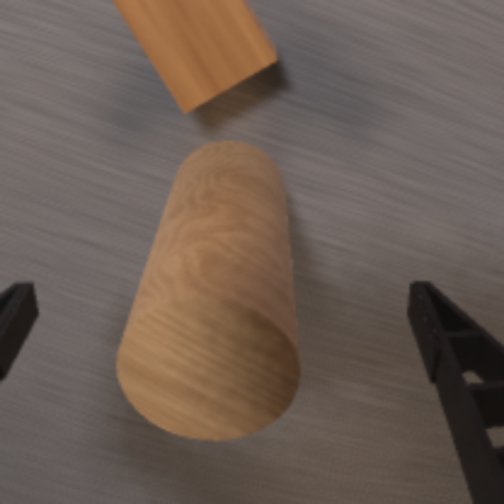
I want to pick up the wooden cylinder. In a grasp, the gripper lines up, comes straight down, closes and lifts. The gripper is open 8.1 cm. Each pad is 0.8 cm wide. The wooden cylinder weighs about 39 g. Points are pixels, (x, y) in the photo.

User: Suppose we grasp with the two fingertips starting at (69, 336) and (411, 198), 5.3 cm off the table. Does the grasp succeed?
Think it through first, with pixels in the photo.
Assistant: Way in: clear.
The fingers overlap it by 2.8 cm from their tips.
Width at the pads: 3.2 cm
Once gripped, the pads press on it head-on.
Weight: about 39 g
Center of mass: (220, 263), 0.3 cm horizontally from the middle of where it's gripped
The pads can hold that.
Answer: Yes.
